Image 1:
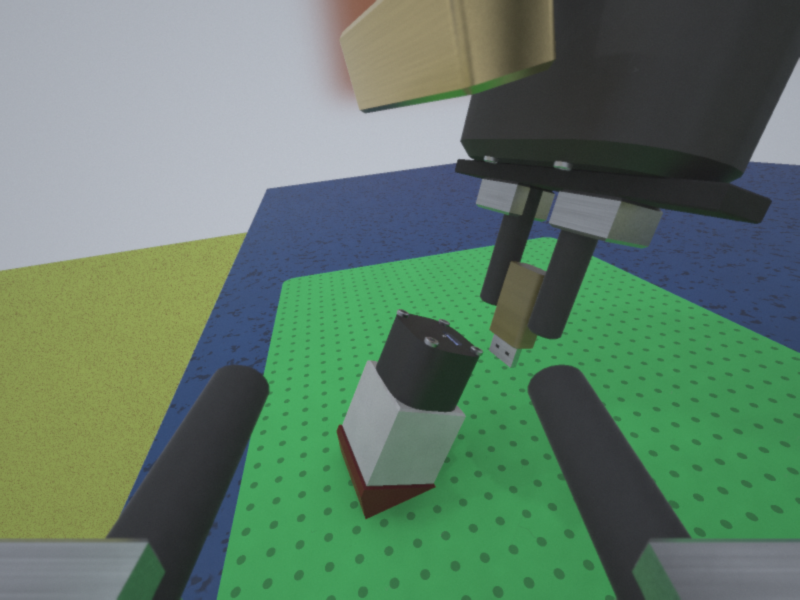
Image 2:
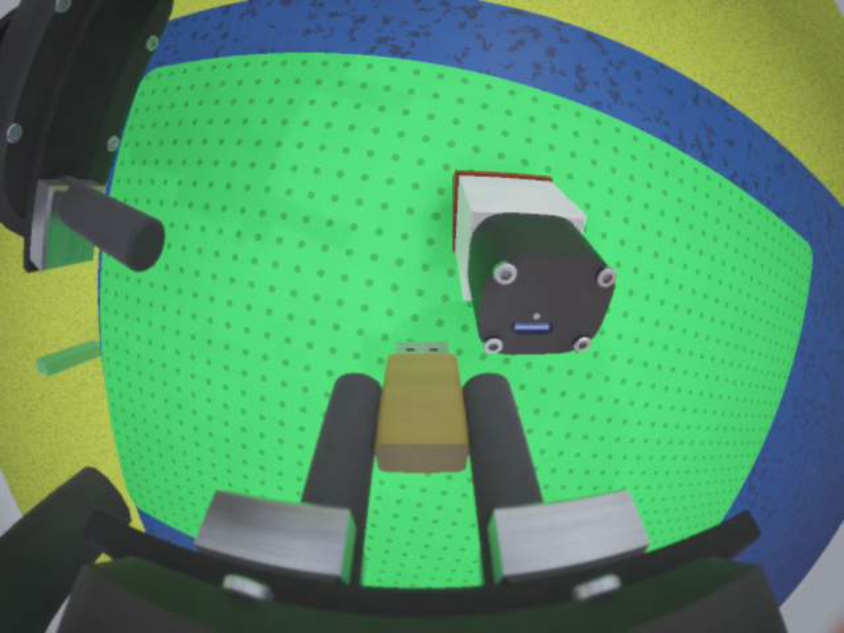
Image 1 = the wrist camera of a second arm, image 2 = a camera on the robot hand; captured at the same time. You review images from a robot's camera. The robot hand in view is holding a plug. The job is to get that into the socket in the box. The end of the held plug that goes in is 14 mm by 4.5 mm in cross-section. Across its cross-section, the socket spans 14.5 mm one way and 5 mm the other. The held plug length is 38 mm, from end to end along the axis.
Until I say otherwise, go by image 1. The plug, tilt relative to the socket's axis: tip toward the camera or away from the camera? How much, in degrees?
7° away
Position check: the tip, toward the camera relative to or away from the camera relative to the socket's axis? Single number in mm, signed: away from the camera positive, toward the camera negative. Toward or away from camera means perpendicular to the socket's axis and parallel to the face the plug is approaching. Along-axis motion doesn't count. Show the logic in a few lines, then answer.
Image 1: tip at (503, 359), socket at (452, 338)
Image 2: tip at (422, 347), socket at (532, 329)
Let g be the gap along the axis, d the offset away from image 1's camera, and s the offset to the right in image 1
s ≈ 23.4 mm
In image 1 it looks 0.8 mm out along the axis: 0.96 g + 0.27 d - 0.02 s = 0.8
In image 2 it looks -5.5 mm out along the axis: 0.7 g + 0.68 d + 0.24 s = -5.5
Solving: g = 8.3 mm, d = -24.9 mm
Final answer: -24.9
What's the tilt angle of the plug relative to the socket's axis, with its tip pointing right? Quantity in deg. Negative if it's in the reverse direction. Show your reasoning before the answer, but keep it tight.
Tip at (503, 359)
30 mm back along its center line: (526, 289)
If it were straight, that would be at (536, 291)
The difference has a component of 10.1 px left
At about 2.74 px/mm, that's 10.1 / 2.74 = 3.7 mm
Its back end leans asin(3.7 / 30) = 7° that way, so its tip points right
Final answer: 7
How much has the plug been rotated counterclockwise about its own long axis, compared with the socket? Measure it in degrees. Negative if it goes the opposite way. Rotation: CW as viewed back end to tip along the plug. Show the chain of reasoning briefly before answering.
Across its tip, its midline runs from (492, 350) to (514, 368)
Matched to the socket, that would run from (492, 350) to (514, 368)
So it's rolled about 0°
Final answer: 0
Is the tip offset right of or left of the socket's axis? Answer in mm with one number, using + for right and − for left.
23.4
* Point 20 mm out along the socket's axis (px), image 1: (469, 301)
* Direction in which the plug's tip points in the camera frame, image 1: [-0.21, 0.93, 0.31]
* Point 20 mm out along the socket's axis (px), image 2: (549, 377)
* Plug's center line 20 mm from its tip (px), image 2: (422, 396)
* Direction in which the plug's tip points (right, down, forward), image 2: [0.00, -0.49, 0.87]
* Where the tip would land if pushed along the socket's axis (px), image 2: (422, 328)
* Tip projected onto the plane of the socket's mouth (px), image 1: (494, 376)
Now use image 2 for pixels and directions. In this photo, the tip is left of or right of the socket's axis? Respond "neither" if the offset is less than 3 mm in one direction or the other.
Left
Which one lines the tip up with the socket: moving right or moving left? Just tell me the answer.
Right
